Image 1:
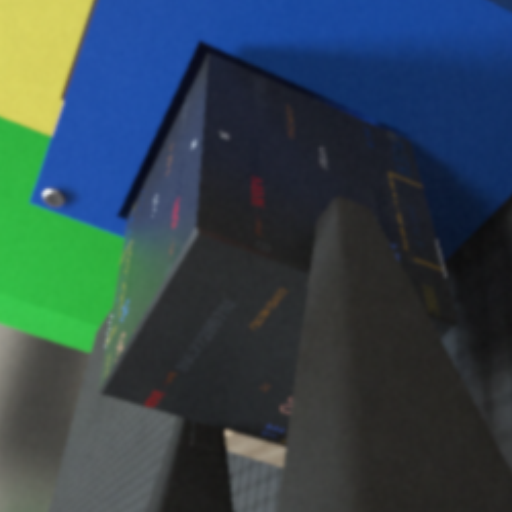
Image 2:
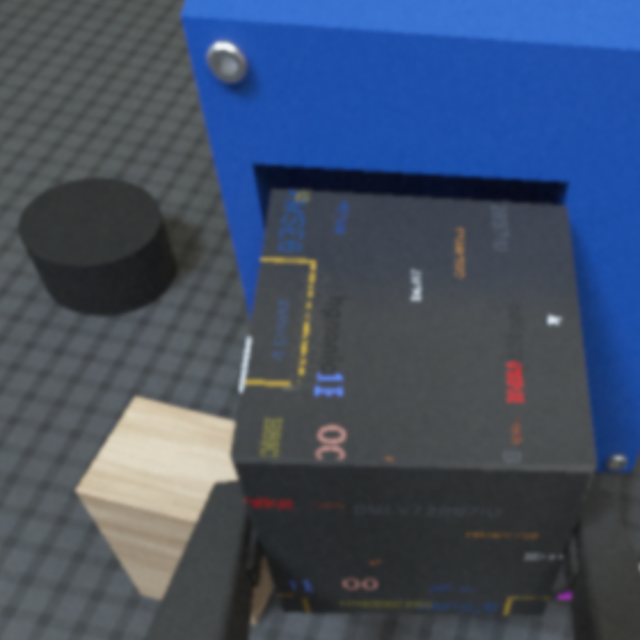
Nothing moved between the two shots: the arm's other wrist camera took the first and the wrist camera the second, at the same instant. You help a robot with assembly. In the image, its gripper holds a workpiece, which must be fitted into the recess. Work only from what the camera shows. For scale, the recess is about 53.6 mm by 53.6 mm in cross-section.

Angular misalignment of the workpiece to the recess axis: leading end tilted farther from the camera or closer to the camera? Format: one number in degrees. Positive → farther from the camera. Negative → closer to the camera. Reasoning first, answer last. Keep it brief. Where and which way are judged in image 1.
If it were straight, the workpiece would be seen about 37° from end-on
It's seen about 38° from end-on
Its back end leans 38 - 37 = 1° farther from the camera, so its leading end points closer to the camera
Answer: -1

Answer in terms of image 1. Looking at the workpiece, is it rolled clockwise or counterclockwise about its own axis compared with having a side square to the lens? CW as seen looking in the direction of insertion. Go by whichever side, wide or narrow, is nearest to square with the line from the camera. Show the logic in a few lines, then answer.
Across its leading end, its midline runs from x=166, y=144 to x=346, y=214
Square to the camera, that would run from x=160, y=184 to x=362, y=176
So it's rolled about 28° clockwise
Answer: Clockwise
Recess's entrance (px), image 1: x=254, y=179
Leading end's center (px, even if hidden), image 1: x=259, y=180
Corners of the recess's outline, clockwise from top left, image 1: x=199, y=40, x=413, y=136, x=296, y=283, x=116, y=216
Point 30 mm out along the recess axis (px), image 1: x=253, y=263
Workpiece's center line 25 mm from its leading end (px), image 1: x=261, y=251
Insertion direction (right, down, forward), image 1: [0.08, -0.73, 0.68]
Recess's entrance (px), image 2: x=412, y=295
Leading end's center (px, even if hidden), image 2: x=420, y=305
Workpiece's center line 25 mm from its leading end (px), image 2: x=418, y=404
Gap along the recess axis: 2.0 mm
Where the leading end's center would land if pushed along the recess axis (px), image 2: x=420, y=298
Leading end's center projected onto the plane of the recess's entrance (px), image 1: x=259, y=175

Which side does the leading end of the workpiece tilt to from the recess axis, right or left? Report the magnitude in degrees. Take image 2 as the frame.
0°
